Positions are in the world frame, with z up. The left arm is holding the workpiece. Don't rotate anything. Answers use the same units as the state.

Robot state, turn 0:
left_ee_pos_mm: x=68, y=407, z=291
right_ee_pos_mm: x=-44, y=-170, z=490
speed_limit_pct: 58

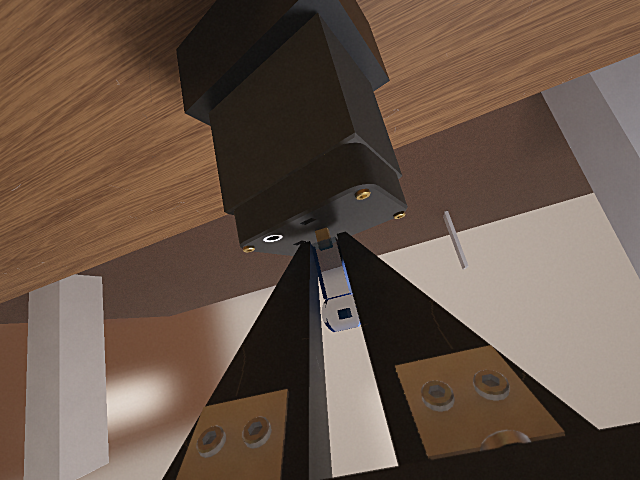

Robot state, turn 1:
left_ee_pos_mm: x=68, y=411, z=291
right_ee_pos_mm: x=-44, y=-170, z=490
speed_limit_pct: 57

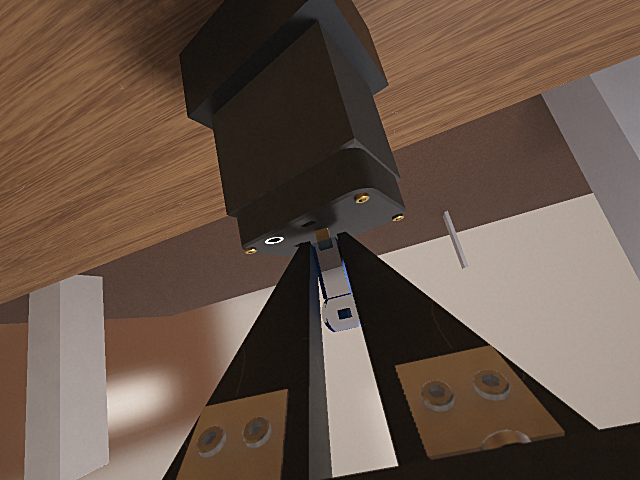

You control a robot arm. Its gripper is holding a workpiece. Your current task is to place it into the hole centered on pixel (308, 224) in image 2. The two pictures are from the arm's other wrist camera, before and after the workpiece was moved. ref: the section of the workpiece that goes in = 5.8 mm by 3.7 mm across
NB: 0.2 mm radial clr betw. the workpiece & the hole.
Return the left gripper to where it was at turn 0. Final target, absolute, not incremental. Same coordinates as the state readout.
x=68, y=407, z=291
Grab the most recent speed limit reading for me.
57%
